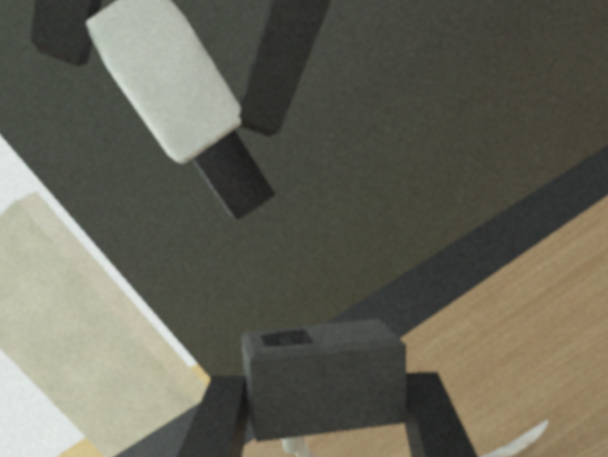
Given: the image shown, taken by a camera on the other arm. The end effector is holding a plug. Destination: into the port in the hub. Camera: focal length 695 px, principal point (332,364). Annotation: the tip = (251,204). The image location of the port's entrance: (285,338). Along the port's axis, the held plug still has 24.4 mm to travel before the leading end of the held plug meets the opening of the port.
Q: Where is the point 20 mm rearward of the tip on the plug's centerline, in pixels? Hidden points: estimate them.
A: (175,90)
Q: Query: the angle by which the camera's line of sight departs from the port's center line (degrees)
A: 74
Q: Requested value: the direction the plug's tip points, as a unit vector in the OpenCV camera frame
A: [0.49, 0.71, 0.50]
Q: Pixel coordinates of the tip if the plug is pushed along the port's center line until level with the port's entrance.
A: (262,349)
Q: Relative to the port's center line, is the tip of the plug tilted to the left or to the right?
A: Right
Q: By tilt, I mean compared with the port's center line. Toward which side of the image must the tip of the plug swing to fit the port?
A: Left
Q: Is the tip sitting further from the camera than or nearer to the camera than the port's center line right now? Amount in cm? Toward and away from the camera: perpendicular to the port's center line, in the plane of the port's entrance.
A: 0.60 cm nearer
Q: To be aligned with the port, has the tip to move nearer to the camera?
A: No
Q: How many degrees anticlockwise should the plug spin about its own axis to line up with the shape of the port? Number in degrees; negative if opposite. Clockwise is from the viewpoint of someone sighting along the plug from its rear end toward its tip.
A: -7
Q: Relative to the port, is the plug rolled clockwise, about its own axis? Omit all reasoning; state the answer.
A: No
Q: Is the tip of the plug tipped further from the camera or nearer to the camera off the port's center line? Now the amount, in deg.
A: 13 deg further
